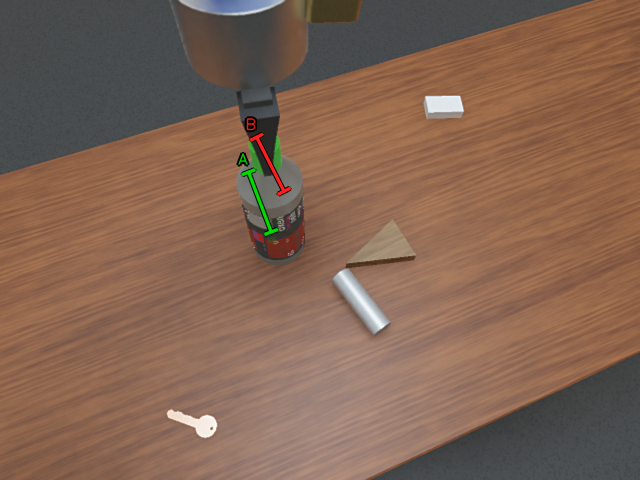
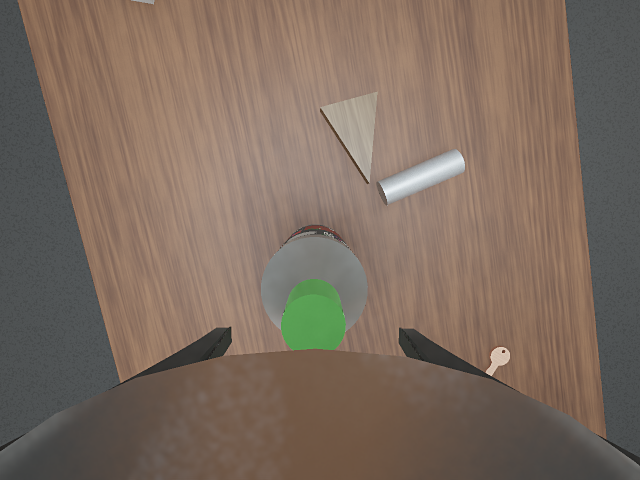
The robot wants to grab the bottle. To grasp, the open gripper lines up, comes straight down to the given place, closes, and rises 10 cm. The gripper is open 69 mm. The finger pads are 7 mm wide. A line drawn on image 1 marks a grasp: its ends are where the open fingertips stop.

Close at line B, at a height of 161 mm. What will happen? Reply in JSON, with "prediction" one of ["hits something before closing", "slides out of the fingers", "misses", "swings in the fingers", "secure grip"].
{"prediction": "secure grip"}
